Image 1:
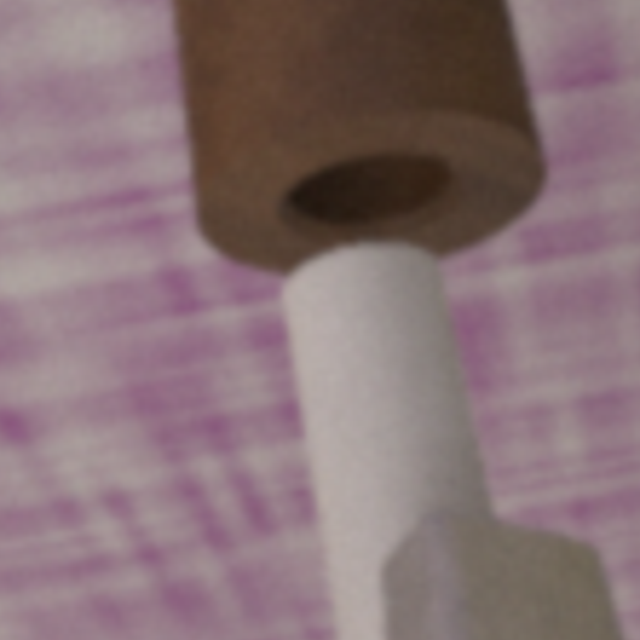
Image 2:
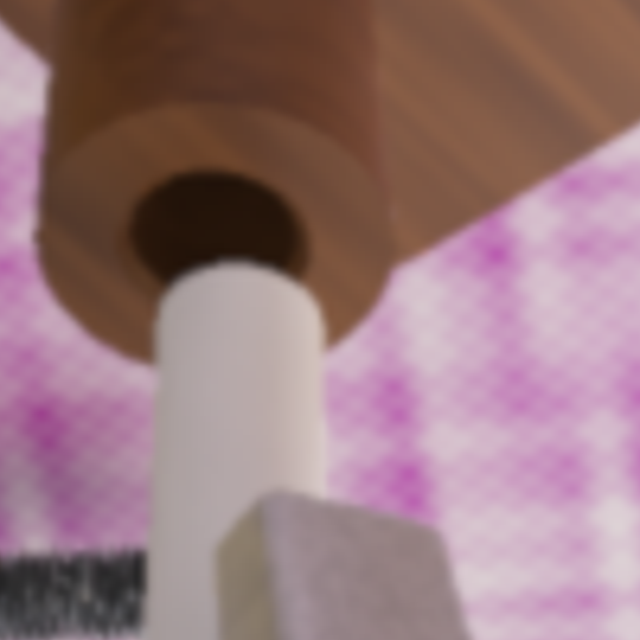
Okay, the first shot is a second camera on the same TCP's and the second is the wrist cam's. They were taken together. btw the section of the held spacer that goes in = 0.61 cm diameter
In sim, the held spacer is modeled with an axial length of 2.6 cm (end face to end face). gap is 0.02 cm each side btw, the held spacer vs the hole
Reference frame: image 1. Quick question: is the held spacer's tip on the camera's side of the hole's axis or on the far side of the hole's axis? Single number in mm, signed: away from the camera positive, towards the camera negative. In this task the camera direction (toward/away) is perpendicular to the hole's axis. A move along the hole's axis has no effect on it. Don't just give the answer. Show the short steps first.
Image 1: tip at (362, 284), hole at (372, 199)
Image 2: tip at (239, 325), hole at (213, 244)
Let g be the gap along the axis, d the offset away from image 1's camera, and s the offset to the right in image 1
s ≈ -0.9 mm
In image 1 it looks 2.9 mm out along the axis: 0.91 g + 0.42 d = 2.9
In image 2 it looks 2.7 mm out along the axis: 0.7 g - 0.71 d + 0.07 s = 2.7
Solving: g = 3.4 mm, d = -0.5 mm
Answer: -0.5
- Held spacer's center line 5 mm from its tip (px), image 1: (387, 416)
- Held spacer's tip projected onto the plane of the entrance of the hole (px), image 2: (238, 254)
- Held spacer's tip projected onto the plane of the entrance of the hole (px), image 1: (347, 197)
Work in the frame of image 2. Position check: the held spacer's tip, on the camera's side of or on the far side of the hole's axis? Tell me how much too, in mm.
0.4 mm to the far side
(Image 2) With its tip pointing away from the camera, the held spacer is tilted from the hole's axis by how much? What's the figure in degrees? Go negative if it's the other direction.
-3
